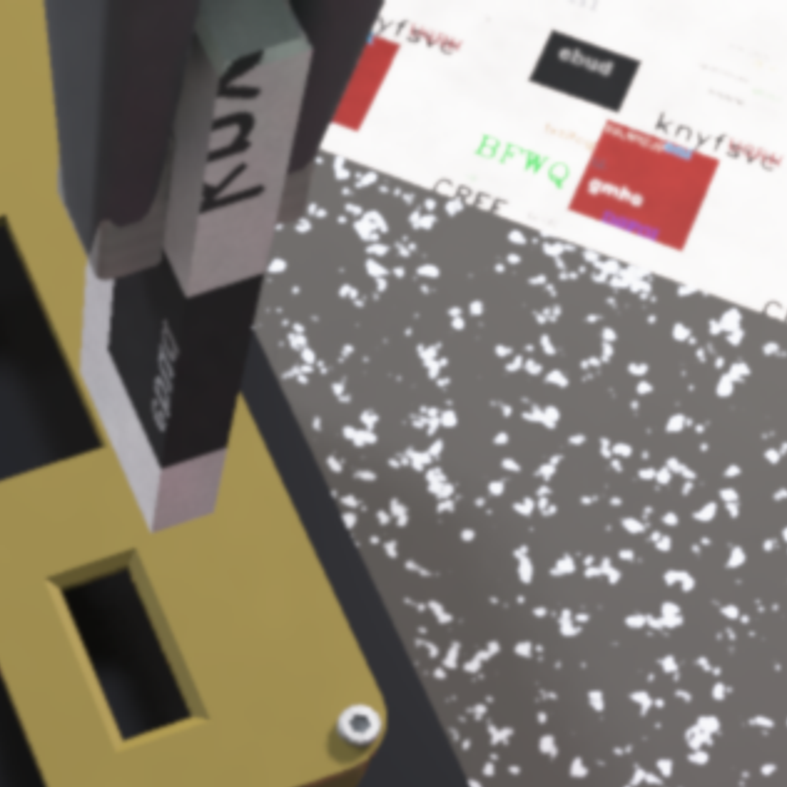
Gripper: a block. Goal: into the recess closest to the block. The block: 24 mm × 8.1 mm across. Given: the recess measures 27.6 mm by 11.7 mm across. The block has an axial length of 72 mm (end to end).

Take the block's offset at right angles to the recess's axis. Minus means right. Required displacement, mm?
-1 mm
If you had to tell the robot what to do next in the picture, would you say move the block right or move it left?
I'd say move it right.
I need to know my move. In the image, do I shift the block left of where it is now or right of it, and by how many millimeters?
Right of it, 1 mm
